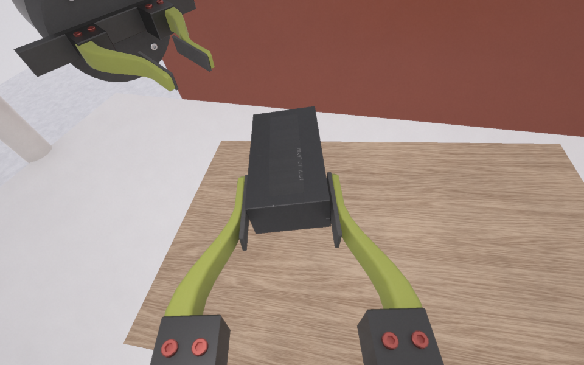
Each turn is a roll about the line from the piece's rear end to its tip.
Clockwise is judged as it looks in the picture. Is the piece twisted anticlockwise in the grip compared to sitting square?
yes

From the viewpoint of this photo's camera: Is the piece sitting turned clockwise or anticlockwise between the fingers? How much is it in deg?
anticlockwise, 7°

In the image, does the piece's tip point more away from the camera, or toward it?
away
